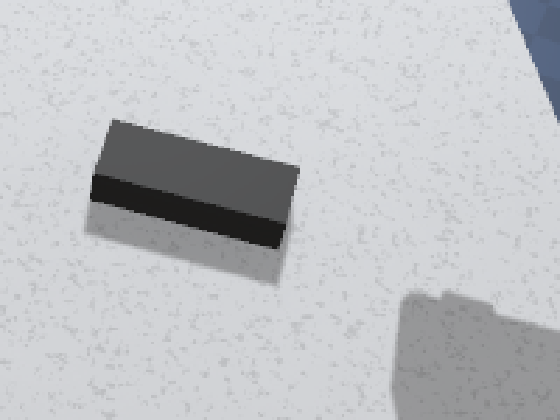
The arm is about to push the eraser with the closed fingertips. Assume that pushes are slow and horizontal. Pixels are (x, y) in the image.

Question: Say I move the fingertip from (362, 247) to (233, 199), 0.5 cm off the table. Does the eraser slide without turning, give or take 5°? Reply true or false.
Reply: true

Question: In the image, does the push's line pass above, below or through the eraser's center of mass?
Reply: Through it

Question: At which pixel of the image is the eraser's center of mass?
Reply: (193, 183)
